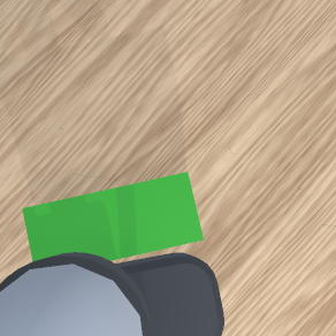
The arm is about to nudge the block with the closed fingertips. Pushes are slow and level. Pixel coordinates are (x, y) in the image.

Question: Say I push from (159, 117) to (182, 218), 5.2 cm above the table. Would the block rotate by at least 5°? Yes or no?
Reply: Yes

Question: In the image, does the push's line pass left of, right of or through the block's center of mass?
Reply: Right of it

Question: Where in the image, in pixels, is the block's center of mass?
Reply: (115, 224)
